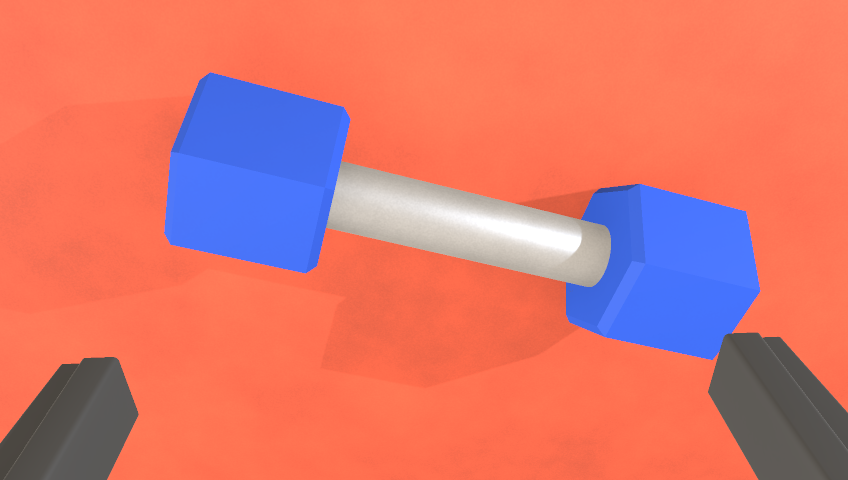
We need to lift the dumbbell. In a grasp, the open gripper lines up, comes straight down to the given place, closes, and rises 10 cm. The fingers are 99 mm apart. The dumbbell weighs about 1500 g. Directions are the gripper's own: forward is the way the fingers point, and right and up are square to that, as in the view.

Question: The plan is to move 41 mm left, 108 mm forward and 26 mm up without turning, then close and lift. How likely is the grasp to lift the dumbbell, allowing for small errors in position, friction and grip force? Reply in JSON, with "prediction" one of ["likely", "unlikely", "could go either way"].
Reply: {"prediction": "unlikely"}

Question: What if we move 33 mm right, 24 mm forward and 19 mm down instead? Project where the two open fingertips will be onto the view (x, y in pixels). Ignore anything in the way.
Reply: [346, 365] and [795, 348]

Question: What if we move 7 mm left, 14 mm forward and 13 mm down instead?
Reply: [137, 386] and [632, 366]

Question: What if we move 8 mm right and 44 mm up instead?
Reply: [102, 142] and [844, 115]

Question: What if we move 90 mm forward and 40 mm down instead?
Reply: [268, 279] and [570, 267]

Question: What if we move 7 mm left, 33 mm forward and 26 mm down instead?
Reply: [184, 368] and [601, 352]

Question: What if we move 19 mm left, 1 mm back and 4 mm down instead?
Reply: [23, 411] and [602, 388]

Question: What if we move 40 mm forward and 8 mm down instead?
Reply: [205, 284] and [632, 268]
